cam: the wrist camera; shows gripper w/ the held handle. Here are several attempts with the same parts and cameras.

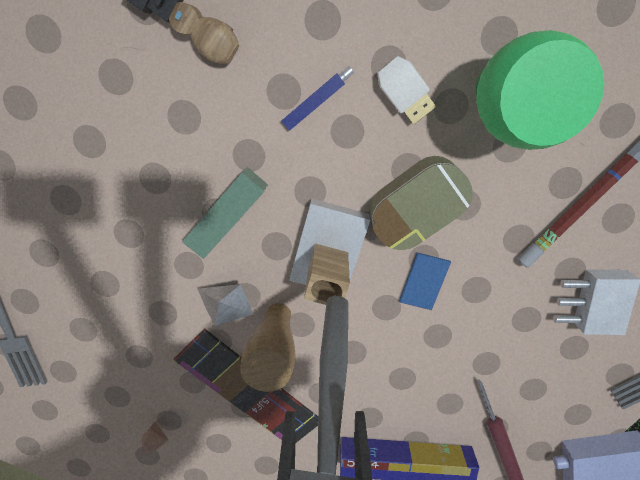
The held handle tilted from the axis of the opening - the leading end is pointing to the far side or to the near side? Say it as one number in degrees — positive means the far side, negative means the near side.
4
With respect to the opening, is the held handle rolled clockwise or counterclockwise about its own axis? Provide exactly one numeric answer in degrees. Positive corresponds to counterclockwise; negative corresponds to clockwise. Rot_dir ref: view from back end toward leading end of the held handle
9
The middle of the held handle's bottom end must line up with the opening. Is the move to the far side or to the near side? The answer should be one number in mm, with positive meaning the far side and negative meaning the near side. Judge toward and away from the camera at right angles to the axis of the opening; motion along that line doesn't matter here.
-2.2
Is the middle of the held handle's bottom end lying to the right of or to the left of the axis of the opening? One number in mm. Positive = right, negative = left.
5.5
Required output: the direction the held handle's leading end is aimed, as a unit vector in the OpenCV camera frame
[0.05, -0.30, 0.95]
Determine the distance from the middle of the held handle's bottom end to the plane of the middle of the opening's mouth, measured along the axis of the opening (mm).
4.0

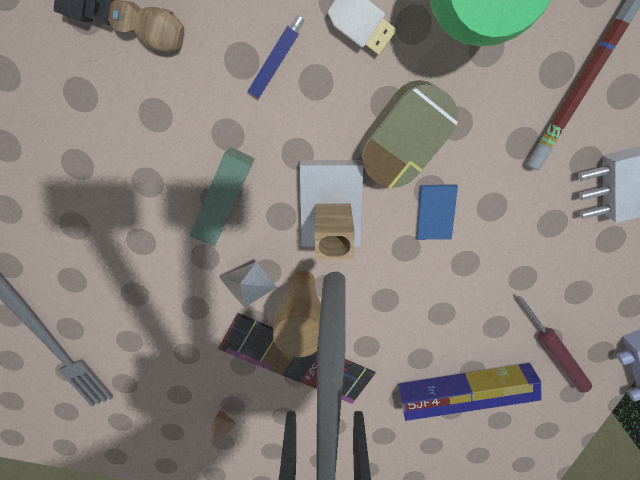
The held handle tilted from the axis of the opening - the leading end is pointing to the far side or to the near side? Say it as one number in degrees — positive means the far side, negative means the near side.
0
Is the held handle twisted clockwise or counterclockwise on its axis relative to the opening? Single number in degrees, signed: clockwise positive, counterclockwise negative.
-13
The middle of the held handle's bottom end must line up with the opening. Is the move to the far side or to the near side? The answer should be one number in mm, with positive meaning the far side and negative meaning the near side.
-9.7
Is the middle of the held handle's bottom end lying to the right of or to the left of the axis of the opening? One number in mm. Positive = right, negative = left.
-0.7
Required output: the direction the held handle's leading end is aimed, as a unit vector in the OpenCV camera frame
[0.04, -0.44, 0.90]
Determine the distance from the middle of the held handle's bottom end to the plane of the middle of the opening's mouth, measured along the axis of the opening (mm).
11.8

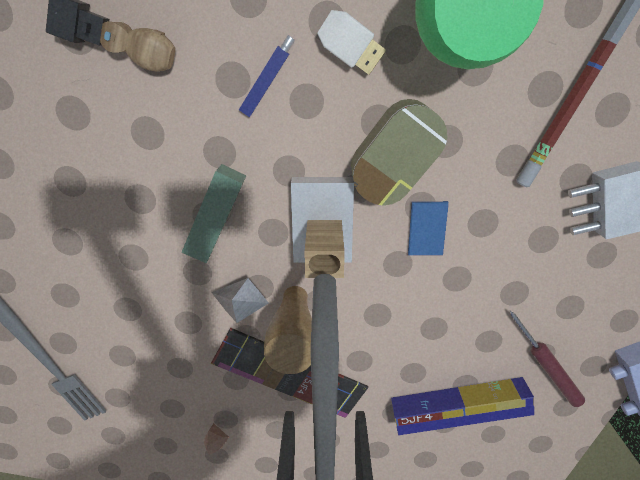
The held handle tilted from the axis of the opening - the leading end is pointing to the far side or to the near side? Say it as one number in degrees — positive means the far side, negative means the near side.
0
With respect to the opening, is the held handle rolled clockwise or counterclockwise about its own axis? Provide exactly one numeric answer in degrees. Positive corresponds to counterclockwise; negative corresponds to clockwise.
0
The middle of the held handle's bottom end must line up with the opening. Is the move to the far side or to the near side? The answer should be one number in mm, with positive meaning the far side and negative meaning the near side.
-2.3
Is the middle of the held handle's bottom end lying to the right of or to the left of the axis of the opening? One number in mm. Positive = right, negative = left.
0.1
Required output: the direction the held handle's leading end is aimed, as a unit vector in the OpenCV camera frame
[0.00, -0.43, 0.90]
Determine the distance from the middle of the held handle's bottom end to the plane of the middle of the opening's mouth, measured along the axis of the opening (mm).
8.6

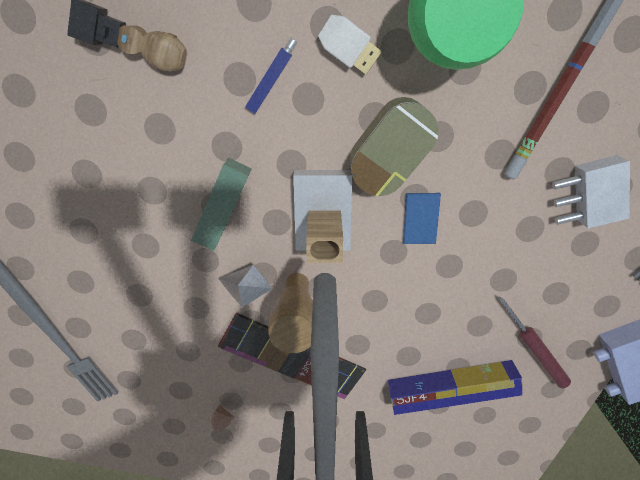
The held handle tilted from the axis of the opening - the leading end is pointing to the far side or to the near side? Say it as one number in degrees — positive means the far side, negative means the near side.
0
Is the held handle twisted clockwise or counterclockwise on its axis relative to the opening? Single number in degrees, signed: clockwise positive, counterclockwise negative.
0
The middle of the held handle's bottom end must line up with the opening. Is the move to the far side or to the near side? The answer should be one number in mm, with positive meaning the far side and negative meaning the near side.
0.0
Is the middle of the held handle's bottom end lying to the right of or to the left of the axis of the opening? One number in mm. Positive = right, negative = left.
0.0
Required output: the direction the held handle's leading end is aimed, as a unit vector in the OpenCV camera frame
[0.00, -0.43, 0.90]
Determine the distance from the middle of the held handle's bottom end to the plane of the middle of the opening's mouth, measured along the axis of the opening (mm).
27.9

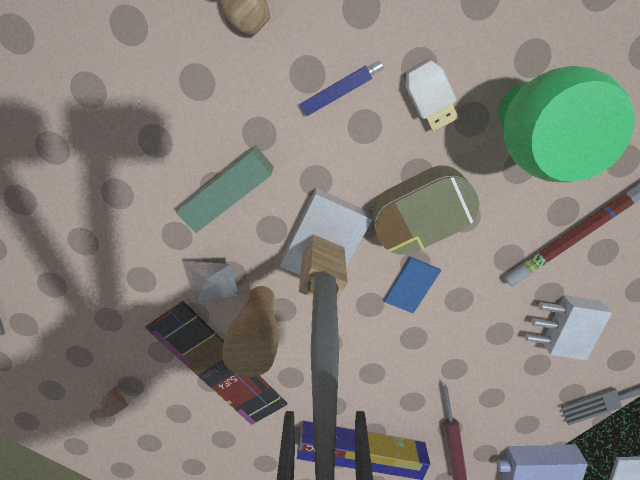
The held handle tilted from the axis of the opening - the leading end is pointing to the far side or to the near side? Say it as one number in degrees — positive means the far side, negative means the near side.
0
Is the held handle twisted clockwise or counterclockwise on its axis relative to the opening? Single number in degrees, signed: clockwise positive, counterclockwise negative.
-25
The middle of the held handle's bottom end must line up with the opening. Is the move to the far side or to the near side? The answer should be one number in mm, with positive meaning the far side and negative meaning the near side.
7.5
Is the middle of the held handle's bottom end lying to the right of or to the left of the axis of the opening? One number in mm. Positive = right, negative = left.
0.9
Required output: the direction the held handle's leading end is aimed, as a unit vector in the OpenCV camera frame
[0.00, -0.43, 0.90]
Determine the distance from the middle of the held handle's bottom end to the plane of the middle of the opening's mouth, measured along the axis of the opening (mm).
2.2

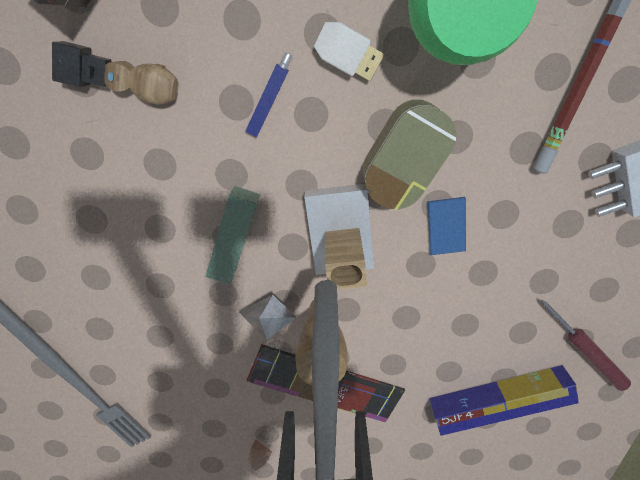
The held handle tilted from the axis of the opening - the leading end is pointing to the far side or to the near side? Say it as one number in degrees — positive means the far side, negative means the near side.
2
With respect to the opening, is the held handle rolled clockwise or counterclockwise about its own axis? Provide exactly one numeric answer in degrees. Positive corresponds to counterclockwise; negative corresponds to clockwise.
0
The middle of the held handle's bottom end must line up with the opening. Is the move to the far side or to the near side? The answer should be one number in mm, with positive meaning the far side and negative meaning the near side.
-0.6
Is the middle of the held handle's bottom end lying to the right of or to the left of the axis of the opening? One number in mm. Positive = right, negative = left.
-10.2
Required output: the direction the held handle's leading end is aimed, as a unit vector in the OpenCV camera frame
[0.00, -0.39, 0.92]
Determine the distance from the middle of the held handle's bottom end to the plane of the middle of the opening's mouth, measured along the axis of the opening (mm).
5.9

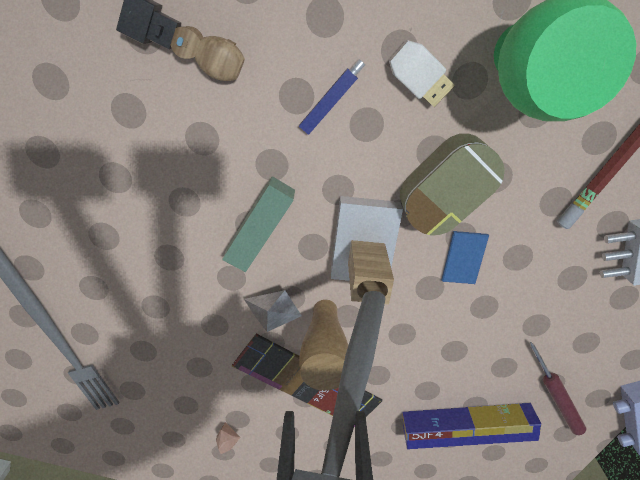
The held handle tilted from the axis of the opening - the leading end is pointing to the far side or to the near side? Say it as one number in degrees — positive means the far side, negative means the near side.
10
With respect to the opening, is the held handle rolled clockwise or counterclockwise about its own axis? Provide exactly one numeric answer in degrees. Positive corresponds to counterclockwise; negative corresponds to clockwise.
6
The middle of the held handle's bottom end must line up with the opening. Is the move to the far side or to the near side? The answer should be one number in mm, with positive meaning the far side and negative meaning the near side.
3.1
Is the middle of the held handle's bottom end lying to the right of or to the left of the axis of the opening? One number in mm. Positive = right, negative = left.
1.0
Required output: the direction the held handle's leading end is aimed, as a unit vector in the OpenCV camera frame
[0.21, -0.33, 0.92]
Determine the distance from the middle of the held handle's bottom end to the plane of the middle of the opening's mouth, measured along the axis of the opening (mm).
8.4

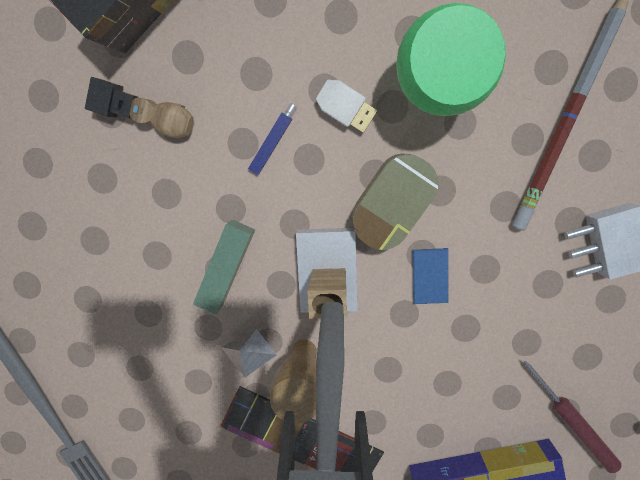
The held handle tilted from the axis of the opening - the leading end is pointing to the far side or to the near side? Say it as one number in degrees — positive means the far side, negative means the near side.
-2
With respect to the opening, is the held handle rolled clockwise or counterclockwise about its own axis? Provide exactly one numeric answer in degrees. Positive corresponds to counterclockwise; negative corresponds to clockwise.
-3
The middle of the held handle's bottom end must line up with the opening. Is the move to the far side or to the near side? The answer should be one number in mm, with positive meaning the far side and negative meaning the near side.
2.6
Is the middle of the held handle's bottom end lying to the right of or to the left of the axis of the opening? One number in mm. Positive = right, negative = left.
2.7
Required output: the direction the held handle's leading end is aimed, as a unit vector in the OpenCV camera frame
[0.03, -0.26, 0.96]
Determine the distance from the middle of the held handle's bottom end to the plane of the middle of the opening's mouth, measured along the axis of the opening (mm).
7.6
